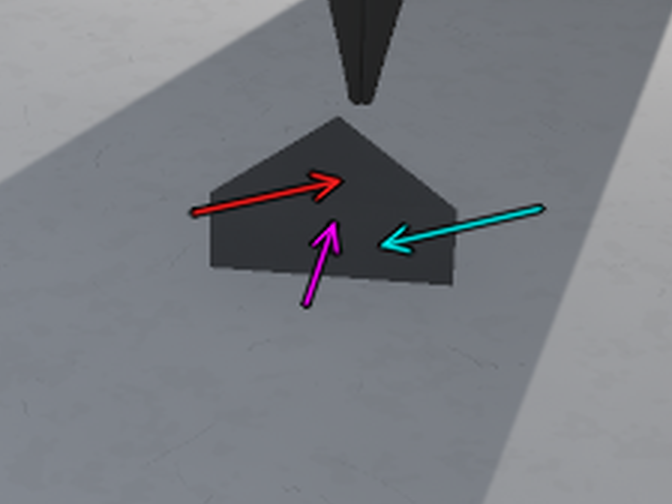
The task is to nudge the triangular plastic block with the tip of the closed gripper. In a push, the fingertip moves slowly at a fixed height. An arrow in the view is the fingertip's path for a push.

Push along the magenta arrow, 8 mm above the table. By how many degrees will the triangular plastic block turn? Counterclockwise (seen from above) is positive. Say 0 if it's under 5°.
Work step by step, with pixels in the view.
The push goes from (306, 304) to (333, 225).
In the view, it goes mostly up.
The center of mass is at (333, 208). Projected to the push's height, it's at (332, 221).
The push's line passes through the center of mass.
Pushing up, through the center of mass, slides it with almost no turn.
Answer: 0
